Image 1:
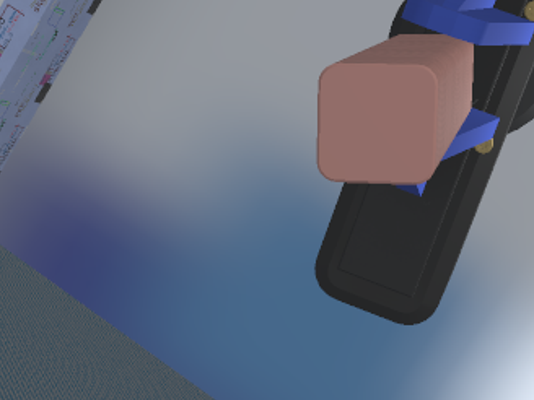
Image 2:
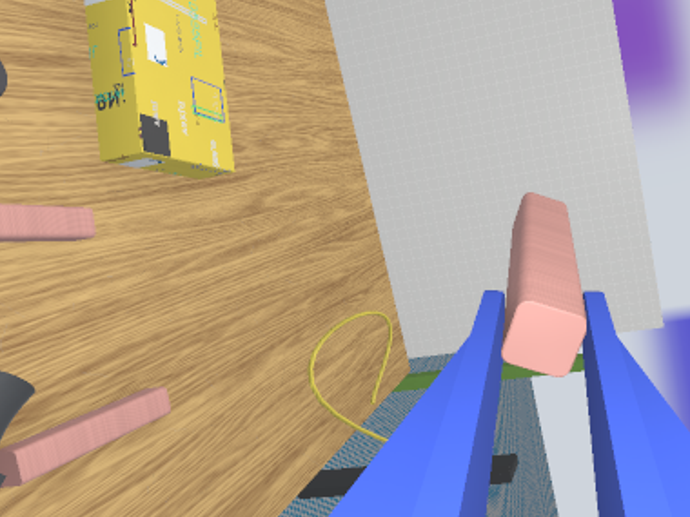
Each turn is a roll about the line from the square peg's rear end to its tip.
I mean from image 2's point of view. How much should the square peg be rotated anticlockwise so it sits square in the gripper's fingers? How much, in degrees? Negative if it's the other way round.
18

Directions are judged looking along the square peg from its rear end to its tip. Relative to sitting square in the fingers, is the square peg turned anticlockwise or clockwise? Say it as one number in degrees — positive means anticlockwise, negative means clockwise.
-18
